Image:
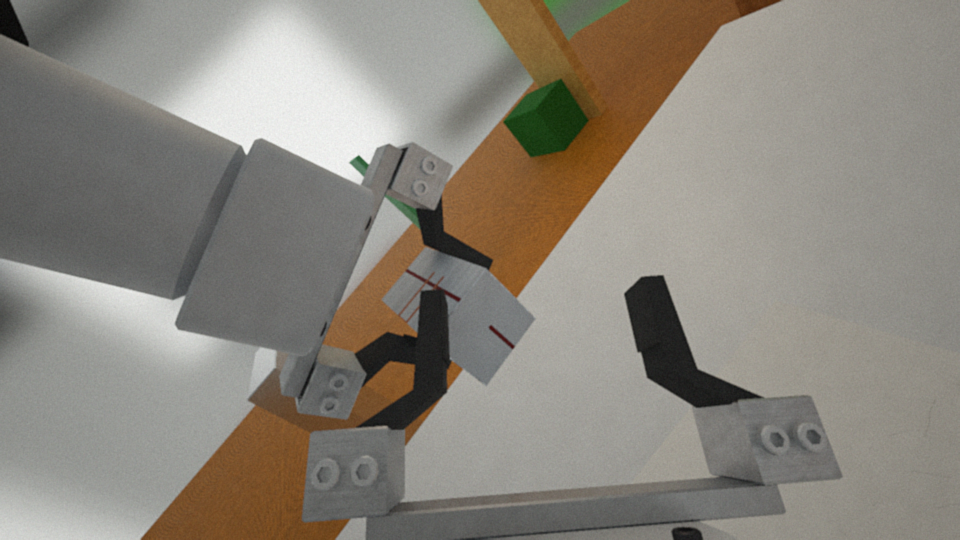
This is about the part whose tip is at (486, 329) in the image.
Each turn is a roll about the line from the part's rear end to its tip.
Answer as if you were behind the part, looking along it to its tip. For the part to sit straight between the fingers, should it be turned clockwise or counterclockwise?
Clockwise

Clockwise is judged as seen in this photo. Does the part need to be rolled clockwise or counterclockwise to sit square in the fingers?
Counterclockwise

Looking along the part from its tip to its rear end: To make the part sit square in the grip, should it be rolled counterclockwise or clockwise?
Counterclockwise

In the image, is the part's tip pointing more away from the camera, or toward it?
Toward
